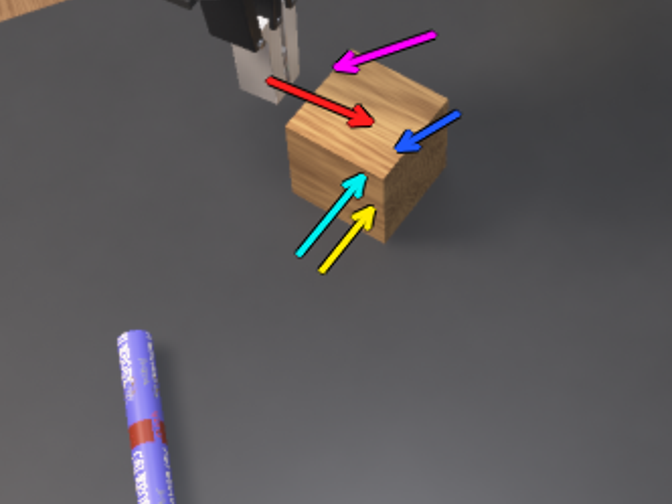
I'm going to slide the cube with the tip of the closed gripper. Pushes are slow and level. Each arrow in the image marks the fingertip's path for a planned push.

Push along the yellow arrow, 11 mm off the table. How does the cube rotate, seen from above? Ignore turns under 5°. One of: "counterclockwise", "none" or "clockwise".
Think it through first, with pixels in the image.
The push goes from [322, 270] to [371, 209].
In the image, it goes mostly up.
The center of mass is at [368, 146]. Projected to the push's height, it's at [369, 165].
The push's line passes right of the center of mass.
Pushing up, right of the center of mass, turns it counterclockwise.
Answer: counterclockwise
